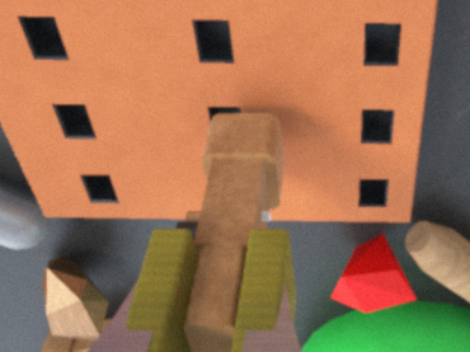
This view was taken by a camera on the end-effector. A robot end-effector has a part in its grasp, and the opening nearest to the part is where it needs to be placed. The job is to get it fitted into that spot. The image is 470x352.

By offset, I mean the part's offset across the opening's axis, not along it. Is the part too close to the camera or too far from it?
Too close
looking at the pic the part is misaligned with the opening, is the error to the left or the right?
to the right
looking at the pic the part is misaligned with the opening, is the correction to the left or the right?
to the left
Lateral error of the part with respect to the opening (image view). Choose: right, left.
Right
